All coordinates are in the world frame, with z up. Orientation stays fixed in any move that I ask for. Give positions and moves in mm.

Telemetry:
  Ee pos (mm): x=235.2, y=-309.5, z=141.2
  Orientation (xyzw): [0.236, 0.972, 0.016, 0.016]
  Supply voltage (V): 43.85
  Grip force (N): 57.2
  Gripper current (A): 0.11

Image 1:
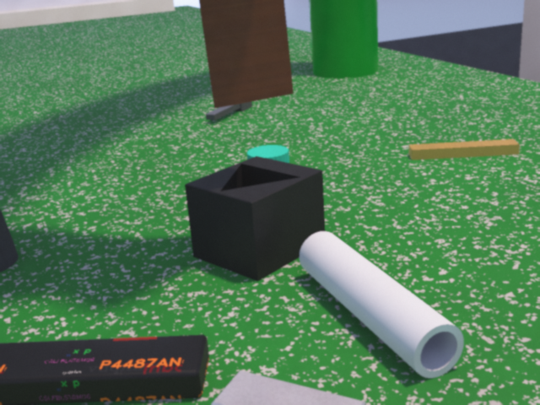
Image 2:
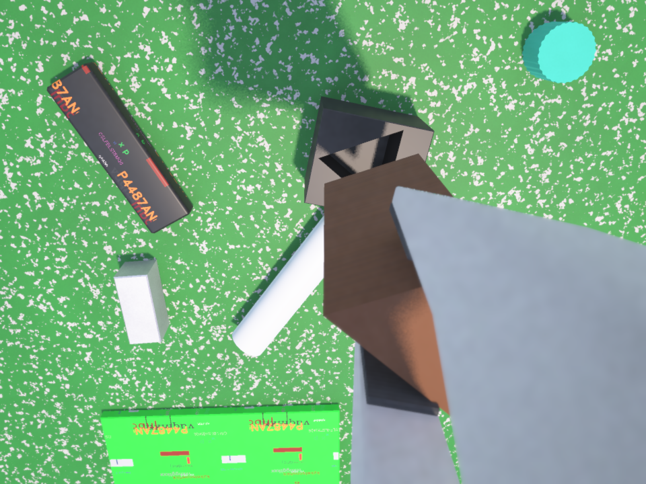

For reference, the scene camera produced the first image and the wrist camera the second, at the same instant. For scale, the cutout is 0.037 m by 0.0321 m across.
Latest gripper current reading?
0.11 A

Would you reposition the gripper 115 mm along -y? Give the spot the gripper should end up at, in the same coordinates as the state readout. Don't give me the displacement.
x=235.2, y=-424.5, z=141.2
